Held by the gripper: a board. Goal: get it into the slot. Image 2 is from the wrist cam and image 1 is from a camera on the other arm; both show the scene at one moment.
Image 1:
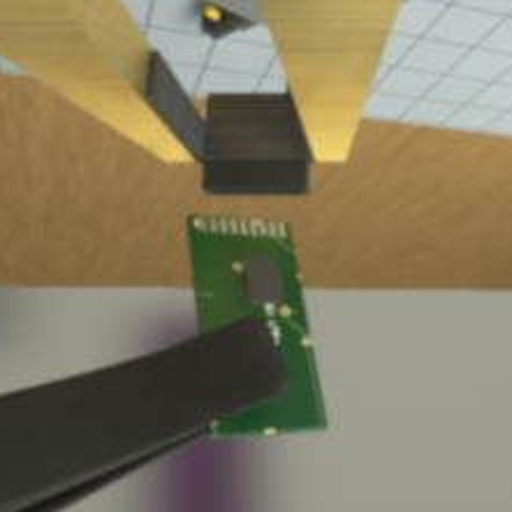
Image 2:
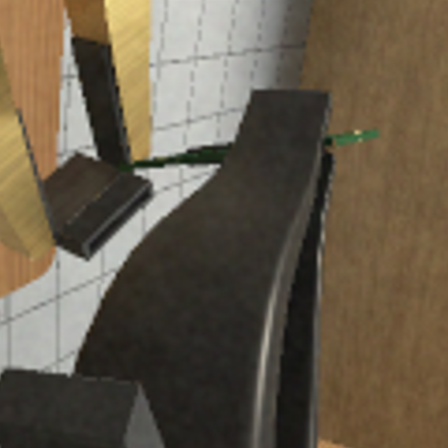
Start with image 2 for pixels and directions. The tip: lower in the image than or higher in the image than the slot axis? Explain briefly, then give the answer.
Tip at (149, 162), slot at (119, 219)
Gap along the axis ≈ 12.3 mm
Pushed straight in, it lands at (104, 145)
Its miss has a component of 62.7 px toward the top of the picture
Scale that way ≈ 4.76 px/mm
Offset = 62.7 / 4.76 = 13.2 mm
So: Higher

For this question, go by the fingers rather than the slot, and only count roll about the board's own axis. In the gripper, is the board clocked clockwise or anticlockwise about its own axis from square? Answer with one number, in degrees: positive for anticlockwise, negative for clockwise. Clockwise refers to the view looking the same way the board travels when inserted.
-31

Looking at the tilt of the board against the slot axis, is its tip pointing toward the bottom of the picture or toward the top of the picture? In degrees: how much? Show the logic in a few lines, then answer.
Tip at (149, 162)
30 mm back along its center line: (282, 146)
If it were straight, that would be at (276, 207)
The difference has a component of 59.0 px toward the top of the picture
At about 5.51 px/mm, that's 59.0 / 5.51 = 10.7 mm
Its tail end leans asin(10.7 / 30) = 21° that way, so its tip points toward the bottom of the picture
So: 21° down

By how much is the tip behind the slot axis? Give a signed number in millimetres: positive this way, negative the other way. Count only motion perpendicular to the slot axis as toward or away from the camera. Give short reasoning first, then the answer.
Image 2: tip at (149, 162), slot at (119, 219)
Image 1: tip at (239, 219), slot at (256, 192)
Let g be the gap along the axis, d the offset away from image 2's camera, and s the offset downward in image 2
s ≈ -13.2 mm
In image 2 it looks 1.3 mm out along the axis: 0.81 g + 0.59 d + 0.03 s = 1.3
In image 1 it looks -3.1 mm across the axis (right is positive): 0.8 d - 0.6 s = -3.1
Solving: g = 12.1 mm, d = -13.8 mm
So: -13.8

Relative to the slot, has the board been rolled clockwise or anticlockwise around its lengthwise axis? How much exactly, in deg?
29° clockwise

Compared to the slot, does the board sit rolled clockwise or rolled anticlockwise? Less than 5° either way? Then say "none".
Clockwise

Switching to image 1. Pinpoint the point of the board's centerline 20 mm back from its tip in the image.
(252, 306)

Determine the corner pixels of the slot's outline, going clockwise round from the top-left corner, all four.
(208, 190), (302, 190), (303, 193), (211, 193)

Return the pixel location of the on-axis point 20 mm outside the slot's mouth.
(253, 276)

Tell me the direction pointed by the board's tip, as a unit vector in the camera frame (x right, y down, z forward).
[-0.24, -0.85, 0.46]

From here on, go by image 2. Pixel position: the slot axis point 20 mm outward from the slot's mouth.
(192, 249)

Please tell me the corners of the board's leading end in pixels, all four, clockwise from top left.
(117, 163), (177, 153), (178, 161), (118, 172)

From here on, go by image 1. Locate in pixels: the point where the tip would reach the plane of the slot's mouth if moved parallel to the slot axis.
(241, 162)

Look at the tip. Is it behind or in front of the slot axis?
In front

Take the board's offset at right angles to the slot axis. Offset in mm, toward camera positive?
18.9 mm

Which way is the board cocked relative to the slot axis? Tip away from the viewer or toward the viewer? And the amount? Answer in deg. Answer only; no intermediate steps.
19° away

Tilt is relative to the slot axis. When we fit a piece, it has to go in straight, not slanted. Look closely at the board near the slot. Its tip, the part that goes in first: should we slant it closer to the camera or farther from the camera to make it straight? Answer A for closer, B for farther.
A
